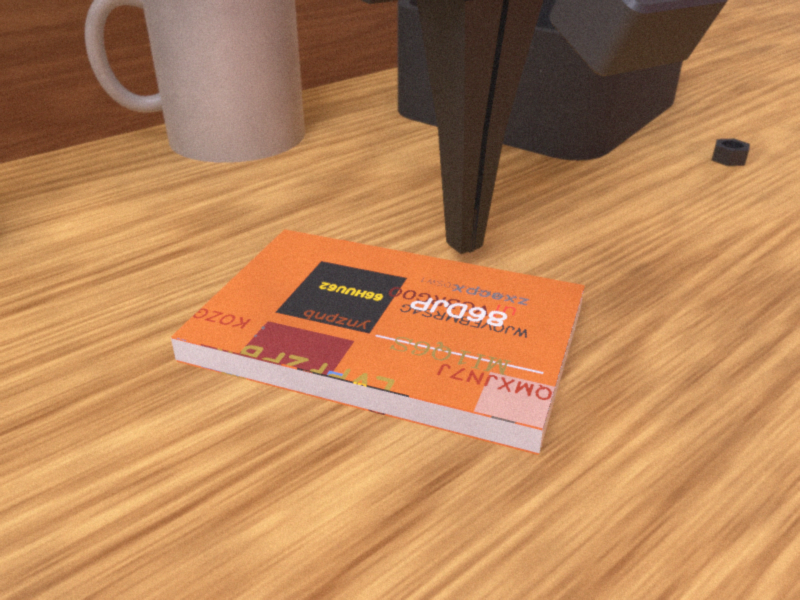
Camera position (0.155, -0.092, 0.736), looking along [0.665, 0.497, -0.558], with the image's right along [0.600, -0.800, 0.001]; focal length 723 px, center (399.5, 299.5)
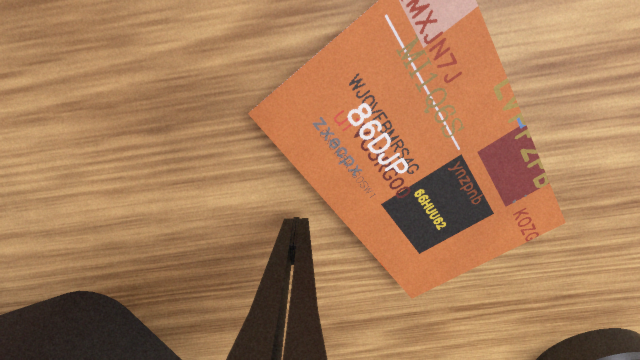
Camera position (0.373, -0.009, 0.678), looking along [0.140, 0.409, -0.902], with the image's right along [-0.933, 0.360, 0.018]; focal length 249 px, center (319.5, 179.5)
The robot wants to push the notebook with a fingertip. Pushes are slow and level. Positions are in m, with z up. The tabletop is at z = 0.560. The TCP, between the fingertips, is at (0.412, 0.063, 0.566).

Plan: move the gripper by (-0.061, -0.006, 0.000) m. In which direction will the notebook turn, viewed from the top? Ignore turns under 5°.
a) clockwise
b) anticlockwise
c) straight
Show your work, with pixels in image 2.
The push goes from (296, 225) to (405, 178).
In image 2, it goes mostly right.
The center of mass is at (420, 169).
The push's line passes through the center of mass.
Pushing right, through the center of mass, slides it with almost no turn.
Answer: c

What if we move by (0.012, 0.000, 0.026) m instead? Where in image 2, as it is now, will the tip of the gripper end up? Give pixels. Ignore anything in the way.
(269, 267)

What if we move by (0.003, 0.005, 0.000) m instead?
(295, 233)

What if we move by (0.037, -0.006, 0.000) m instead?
(231, 237)
